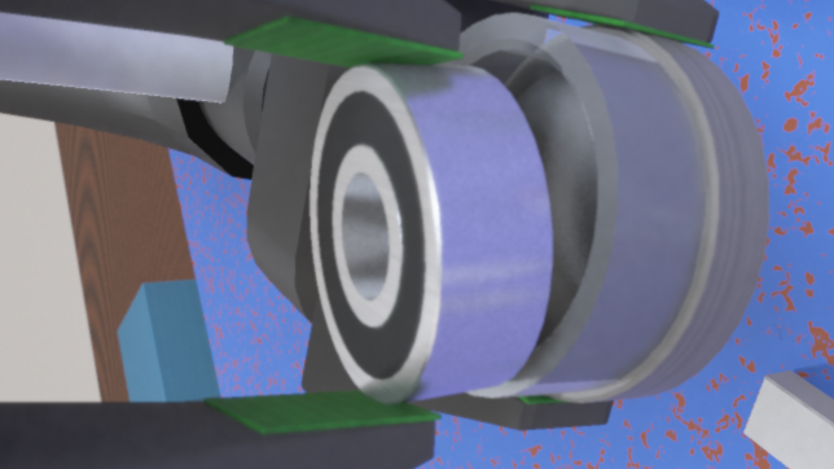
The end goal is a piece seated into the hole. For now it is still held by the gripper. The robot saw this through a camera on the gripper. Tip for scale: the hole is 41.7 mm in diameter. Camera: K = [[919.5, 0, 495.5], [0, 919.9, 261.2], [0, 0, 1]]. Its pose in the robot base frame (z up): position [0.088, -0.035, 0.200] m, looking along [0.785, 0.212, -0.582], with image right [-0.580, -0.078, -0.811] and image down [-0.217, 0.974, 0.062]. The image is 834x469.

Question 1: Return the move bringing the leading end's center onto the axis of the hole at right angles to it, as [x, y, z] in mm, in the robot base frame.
[2.9, -2.8, -0.3]
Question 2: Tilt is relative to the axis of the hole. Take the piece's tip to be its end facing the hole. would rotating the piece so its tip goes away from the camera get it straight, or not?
yes
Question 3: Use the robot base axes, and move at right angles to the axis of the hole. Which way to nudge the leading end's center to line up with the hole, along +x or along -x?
+x
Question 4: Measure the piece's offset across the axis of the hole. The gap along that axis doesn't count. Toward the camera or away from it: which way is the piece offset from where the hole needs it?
Toward
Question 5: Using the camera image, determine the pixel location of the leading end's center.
[465, 228]
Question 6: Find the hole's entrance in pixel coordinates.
[483, 205]
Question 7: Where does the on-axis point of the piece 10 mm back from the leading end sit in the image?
[392, 234]
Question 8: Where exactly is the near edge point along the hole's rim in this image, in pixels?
[589, 212]
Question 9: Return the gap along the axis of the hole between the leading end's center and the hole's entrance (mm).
4.4
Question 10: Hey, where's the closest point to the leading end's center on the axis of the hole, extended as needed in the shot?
[456, 203]
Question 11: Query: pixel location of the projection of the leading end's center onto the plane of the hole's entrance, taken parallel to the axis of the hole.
[492, 230]
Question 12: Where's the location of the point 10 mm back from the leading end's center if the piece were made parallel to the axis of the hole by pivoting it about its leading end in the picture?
[397, 224]
